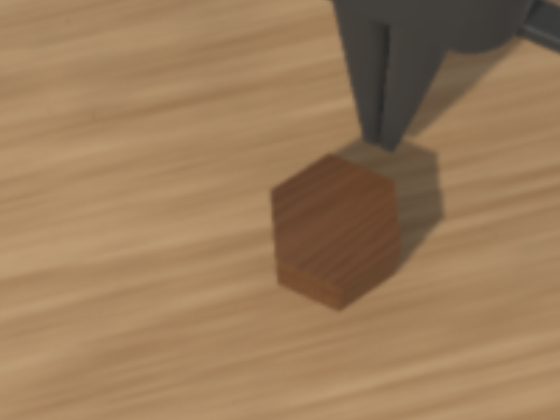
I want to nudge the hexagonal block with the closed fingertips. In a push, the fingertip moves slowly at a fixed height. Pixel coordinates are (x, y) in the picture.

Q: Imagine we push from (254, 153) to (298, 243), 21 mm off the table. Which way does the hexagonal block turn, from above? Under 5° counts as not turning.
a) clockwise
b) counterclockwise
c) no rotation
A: b
